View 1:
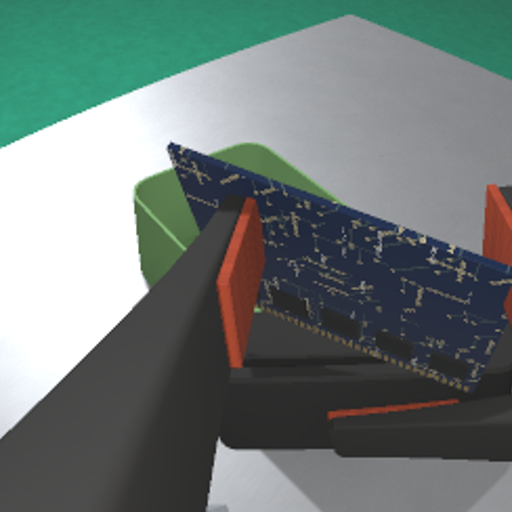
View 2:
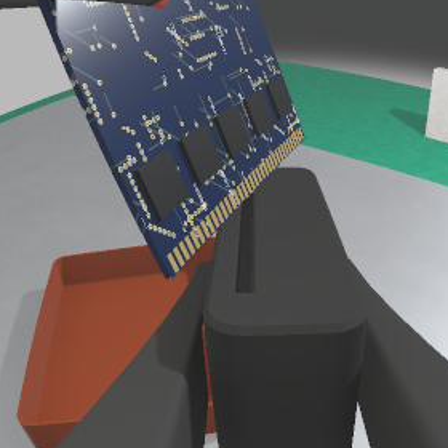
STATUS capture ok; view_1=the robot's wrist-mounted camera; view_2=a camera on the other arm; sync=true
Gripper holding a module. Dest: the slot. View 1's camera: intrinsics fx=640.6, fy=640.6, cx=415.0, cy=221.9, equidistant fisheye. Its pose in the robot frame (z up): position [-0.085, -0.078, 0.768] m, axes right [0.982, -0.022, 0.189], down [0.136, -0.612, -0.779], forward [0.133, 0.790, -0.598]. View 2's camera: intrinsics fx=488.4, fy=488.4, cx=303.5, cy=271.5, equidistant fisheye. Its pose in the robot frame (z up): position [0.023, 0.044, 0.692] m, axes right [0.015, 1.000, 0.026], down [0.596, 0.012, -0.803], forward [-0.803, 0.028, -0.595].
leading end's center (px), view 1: (345, 342)
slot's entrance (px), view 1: (346, 359)
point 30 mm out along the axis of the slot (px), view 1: (341, 277)
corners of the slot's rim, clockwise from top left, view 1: (215, 358), (477, 349), (479, 357), (214, 365)
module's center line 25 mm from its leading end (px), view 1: (342, 302)
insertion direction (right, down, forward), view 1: [-0.04, 0.79, 0.61]
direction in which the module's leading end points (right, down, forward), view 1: [-0.06, 0.53, 0.84]
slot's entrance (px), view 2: (246, 213)
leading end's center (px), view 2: (251, 191)
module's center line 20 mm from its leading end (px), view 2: (219, 111)
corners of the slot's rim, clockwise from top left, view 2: (244, 171), (253, 171), (251, 289), (234, 290)
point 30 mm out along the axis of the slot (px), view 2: (244, 85)
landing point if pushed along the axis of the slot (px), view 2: (252, 213)
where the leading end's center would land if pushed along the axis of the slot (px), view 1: (346, 355)
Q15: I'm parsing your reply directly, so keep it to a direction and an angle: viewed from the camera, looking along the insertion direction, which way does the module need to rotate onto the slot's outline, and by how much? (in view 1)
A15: counterclockwise 26°
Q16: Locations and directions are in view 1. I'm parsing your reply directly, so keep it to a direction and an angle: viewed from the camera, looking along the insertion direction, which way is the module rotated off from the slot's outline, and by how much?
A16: clockwise 26°
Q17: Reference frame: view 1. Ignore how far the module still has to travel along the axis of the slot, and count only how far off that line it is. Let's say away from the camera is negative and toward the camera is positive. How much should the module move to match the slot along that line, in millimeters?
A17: +1 mm
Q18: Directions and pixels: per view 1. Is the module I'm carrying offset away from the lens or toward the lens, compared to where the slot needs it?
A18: It's offset away from the lens.
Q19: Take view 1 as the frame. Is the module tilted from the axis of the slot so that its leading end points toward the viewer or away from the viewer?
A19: away
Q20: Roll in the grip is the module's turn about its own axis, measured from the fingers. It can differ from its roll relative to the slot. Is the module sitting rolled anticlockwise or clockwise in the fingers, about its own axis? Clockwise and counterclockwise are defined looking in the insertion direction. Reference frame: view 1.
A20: clockwise
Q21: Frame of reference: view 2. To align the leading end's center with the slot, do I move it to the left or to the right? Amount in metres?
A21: 0.001 m left
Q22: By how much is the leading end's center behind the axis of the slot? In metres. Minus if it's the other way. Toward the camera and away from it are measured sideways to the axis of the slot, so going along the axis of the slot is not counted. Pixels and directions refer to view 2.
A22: 0.000
